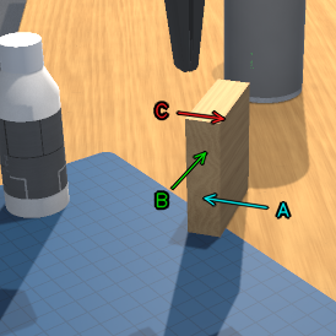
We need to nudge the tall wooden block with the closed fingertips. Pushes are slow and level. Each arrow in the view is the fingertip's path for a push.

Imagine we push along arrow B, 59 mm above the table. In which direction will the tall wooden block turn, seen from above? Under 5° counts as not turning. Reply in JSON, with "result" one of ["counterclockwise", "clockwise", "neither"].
{"result": "neither"}
